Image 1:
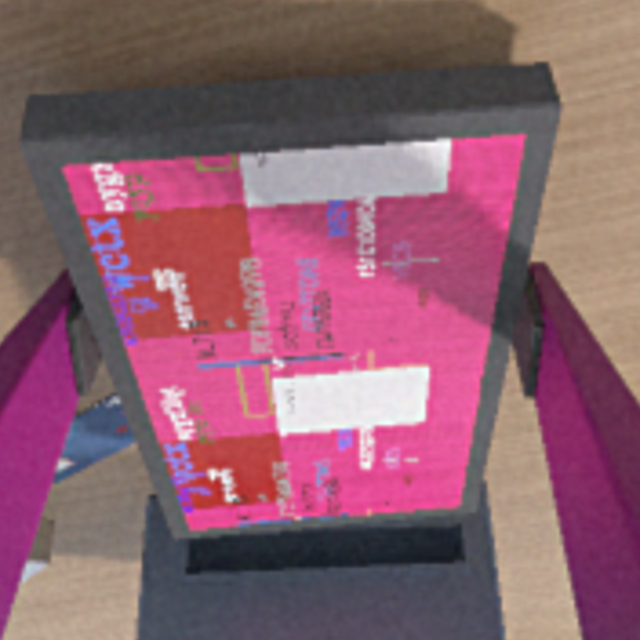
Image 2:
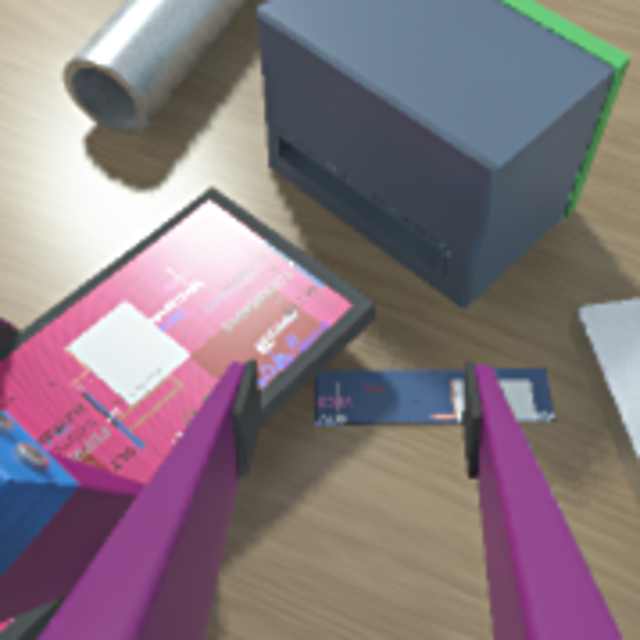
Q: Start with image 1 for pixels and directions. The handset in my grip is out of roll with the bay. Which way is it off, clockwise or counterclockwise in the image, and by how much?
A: Counterclockwise, by 3°.
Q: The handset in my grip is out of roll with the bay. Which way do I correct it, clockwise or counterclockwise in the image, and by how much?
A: Clockwise, by 3°.
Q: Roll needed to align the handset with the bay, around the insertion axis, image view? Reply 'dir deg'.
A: cw 3
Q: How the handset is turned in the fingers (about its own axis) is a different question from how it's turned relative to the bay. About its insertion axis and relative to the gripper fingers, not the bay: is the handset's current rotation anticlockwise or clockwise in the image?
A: anticlockwise
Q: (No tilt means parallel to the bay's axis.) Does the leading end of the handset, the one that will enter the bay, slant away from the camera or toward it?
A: toward
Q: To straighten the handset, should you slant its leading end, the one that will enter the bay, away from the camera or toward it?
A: away
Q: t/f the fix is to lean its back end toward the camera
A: true
